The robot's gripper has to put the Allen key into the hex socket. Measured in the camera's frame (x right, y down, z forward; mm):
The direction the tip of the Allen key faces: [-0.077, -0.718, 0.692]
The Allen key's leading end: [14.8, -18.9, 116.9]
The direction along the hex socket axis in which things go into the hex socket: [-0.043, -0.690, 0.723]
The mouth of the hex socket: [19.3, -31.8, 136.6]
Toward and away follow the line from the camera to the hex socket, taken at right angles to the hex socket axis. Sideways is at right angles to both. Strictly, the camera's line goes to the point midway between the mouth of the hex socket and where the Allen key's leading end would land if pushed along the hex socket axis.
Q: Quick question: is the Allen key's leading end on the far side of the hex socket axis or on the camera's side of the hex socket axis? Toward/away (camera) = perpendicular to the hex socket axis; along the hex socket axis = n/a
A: Camera's side
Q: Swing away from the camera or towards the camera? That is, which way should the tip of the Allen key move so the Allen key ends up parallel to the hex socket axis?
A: Away
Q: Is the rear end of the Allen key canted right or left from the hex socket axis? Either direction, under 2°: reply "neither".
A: neither
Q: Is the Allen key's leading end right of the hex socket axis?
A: No
